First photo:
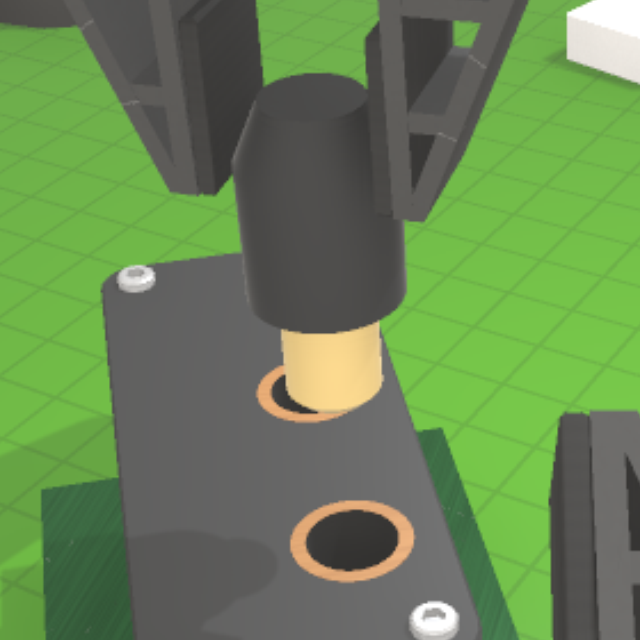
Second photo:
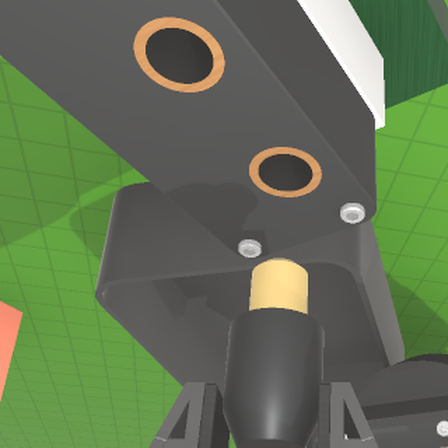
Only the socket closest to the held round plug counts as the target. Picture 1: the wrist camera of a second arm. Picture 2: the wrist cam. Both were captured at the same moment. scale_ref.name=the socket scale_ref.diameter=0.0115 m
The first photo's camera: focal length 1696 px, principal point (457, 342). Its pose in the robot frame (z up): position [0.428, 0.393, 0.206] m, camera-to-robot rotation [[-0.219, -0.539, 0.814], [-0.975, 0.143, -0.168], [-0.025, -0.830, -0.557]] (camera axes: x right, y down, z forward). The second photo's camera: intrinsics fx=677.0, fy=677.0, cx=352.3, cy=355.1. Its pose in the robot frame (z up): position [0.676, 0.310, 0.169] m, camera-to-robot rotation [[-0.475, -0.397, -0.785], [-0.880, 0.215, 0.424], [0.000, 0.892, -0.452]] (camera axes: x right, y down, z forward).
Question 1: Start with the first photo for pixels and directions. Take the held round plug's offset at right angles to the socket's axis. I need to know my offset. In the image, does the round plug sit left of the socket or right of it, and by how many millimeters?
Left of it, 0.6 mm
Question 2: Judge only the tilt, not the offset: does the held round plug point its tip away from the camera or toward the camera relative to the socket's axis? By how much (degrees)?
0°
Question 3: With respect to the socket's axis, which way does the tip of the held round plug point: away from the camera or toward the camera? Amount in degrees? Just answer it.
0°
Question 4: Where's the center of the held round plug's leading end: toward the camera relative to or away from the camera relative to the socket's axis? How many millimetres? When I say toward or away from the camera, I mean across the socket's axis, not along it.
Toward, 1.5 mm
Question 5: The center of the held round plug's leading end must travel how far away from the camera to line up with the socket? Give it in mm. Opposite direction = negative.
1.5
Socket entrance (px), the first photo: (352, 539)
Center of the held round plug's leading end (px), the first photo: (335, 393)
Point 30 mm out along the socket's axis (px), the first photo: (336, 336)
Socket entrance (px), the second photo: (285, 173)
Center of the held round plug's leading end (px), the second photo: (280, 269)
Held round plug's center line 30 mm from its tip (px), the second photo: (272, 410)
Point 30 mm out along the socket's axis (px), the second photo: (278, 294)
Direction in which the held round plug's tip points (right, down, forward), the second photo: [0.00, -0.89, 0.45]
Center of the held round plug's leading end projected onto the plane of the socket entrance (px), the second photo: (285, 178)
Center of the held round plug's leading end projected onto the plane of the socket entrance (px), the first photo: (347, 548)
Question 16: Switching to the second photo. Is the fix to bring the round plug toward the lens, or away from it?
Toward the lens, 1.6 mm.
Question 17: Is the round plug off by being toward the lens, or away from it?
Away from the lens, 1.6 mm.
